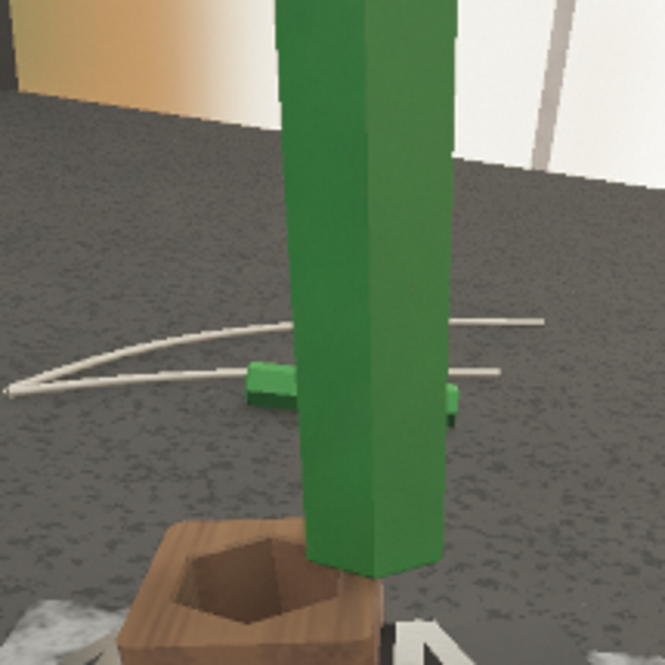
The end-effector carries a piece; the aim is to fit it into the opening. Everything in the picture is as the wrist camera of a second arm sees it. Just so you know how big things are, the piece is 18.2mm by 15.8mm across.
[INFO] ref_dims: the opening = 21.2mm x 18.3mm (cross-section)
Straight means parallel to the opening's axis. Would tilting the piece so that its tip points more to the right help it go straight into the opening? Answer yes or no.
yes

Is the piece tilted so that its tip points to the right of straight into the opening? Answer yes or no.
no

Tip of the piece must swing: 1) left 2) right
2

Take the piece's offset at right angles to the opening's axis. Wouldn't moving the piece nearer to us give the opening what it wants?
Yes

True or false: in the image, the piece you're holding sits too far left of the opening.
False

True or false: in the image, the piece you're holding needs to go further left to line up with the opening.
True

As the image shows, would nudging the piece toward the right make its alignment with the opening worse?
Yes
